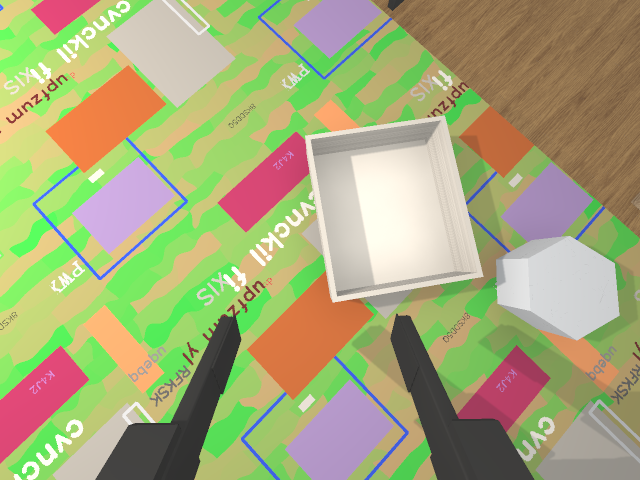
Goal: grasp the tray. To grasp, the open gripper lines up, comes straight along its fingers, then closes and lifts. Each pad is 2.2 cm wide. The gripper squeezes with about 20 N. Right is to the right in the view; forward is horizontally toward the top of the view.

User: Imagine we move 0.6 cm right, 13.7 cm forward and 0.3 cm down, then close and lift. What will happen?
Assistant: The fingers miss it, and close on air.

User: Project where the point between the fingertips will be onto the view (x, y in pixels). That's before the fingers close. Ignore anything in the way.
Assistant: [325, 116]
